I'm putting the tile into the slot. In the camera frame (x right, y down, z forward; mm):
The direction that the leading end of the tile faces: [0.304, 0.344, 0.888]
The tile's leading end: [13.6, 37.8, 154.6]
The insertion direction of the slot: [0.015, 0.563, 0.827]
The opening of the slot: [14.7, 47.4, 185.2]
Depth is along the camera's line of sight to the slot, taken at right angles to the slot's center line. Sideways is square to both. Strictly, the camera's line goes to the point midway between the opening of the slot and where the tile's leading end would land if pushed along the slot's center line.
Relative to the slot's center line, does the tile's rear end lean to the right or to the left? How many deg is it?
14° left
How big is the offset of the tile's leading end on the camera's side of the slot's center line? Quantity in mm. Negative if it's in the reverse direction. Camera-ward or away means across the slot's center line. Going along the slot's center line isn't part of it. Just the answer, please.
9.2
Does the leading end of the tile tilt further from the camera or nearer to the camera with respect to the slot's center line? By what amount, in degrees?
16° further
